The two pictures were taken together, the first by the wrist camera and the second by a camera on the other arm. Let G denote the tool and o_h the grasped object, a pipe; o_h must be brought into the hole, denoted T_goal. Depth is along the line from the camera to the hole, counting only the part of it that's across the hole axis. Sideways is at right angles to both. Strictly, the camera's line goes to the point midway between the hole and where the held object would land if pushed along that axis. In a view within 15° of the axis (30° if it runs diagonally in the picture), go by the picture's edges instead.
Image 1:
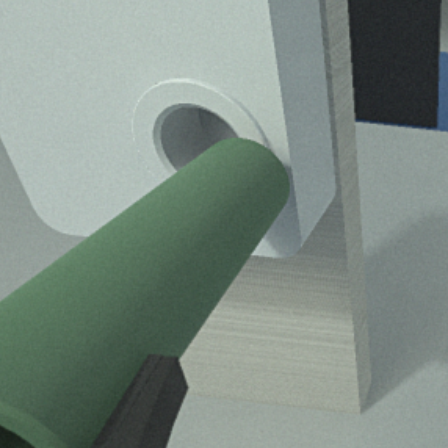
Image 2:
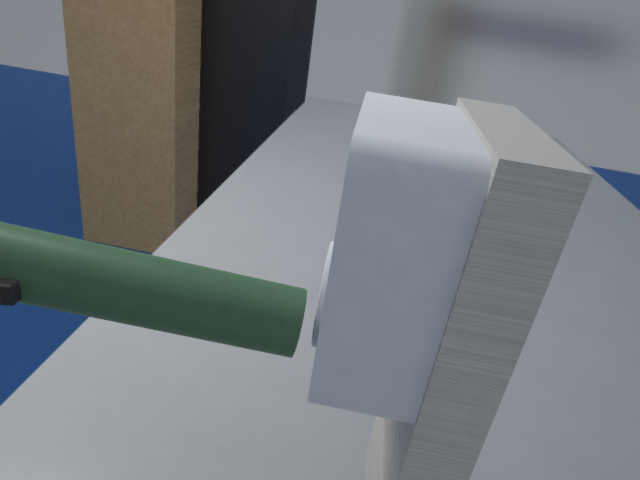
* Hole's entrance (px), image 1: (201, 152)
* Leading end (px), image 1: (245, 181)
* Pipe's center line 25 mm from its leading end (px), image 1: (216, 211)
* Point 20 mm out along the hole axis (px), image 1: (166, 180)
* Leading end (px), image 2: (298, 322)
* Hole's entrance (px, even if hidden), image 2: (321, 293)
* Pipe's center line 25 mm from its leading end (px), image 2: (230, 308)
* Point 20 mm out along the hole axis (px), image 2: (271, 283)
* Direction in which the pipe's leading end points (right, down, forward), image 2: [0.97, 0.22, 0.11]
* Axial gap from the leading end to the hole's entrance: 6 mm
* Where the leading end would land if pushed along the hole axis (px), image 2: (314, 325)
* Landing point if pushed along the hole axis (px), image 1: (253, 173)

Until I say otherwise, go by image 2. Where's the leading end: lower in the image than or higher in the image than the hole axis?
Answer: Lower

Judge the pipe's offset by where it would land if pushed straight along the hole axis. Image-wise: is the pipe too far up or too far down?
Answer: Too far down

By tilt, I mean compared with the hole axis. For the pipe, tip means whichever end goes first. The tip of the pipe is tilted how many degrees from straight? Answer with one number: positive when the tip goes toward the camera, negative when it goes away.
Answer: -10°

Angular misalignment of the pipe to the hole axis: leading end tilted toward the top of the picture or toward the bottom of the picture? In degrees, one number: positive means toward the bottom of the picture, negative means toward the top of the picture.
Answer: 1

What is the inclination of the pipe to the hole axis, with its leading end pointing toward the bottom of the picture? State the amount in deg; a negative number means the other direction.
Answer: 1

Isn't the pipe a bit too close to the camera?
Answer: Yes

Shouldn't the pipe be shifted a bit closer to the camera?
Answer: No

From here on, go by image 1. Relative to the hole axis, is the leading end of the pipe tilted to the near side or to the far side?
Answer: Far side

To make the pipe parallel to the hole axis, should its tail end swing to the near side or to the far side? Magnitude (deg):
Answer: 10° to the far side
